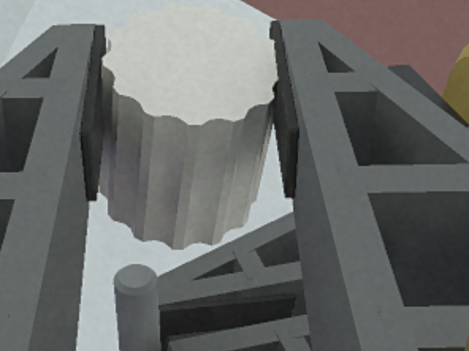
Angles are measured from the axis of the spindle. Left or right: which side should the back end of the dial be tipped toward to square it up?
Left
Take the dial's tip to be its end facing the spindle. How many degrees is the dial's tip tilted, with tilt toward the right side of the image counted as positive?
-5°
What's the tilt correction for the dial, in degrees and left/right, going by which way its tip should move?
5° right
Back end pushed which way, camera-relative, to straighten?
Away from the camera.
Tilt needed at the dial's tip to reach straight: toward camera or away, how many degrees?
Toward, 11°
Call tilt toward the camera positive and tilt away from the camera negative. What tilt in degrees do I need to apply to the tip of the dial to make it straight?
+11°
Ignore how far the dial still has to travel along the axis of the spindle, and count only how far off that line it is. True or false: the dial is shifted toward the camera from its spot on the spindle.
False
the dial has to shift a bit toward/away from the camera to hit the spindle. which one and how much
toward, 1 mm
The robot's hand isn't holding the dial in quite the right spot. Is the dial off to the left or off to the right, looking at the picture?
It's off to the right.
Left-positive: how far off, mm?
-6 mm
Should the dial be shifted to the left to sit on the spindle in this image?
Yes
